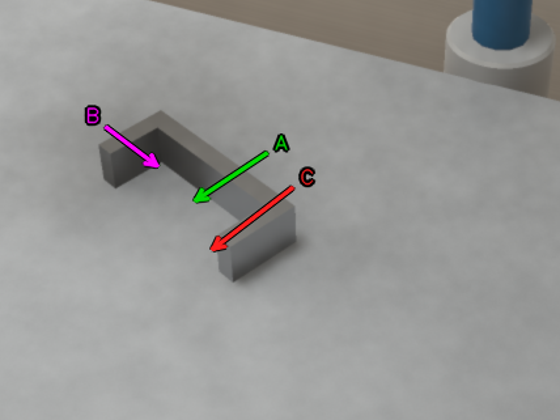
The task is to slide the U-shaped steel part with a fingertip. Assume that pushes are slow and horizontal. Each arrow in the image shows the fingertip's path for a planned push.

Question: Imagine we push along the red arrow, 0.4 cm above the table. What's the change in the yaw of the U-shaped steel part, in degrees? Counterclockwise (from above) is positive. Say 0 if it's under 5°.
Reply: -32

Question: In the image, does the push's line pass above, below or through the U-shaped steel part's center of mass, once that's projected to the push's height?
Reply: Below it

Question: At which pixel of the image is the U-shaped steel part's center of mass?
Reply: (206, 184)

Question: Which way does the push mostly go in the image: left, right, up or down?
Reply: left

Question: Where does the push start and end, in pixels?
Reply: From (292, 188) to (213, 248)
